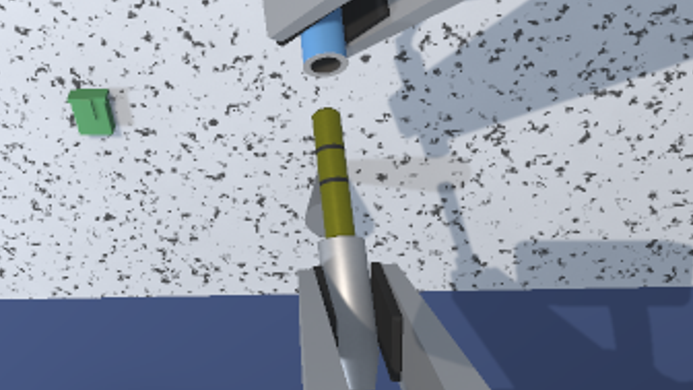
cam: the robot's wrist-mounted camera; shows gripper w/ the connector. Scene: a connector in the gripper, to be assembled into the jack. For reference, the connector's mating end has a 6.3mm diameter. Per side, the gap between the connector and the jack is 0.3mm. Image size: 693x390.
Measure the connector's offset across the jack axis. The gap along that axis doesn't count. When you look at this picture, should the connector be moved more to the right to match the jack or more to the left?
right
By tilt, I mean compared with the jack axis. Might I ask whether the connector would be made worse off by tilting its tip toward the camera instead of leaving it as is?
Yes
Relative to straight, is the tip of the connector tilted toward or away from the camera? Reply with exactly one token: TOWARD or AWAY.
TOWARD
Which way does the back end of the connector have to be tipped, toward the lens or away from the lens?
Toward the lens
